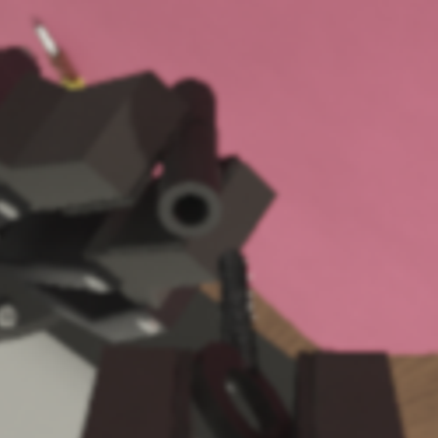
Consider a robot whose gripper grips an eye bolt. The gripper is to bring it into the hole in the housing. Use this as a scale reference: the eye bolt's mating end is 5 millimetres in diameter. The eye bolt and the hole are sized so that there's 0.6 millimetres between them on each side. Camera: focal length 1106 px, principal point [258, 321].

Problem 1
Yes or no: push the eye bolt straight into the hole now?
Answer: No. Tilt the eye bolt's tail end 2.2 deg away from the viewer, pivoting on its tip. Shift the eye bolt 6.6 mm to the left and 0.6 mm toward the viewer. Then push it straight in.
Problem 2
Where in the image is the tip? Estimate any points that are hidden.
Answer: [232, 261]
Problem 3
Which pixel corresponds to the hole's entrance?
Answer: [190, 210]
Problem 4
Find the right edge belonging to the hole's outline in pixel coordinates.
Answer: [208, 209]
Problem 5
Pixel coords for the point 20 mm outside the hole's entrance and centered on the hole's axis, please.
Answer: [190, 277]
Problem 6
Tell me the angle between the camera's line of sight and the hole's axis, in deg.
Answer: 30.6
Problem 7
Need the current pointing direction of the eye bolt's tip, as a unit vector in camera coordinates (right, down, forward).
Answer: [-0.06, -0.56, 0.83]
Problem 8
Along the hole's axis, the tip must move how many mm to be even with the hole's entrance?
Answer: 15.1 mm
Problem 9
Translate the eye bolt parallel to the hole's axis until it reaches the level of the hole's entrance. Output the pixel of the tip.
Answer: [229, 212]
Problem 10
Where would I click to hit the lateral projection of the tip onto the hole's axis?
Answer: [190, 259]
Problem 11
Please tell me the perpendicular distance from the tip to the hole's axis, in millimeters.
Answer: 6.6
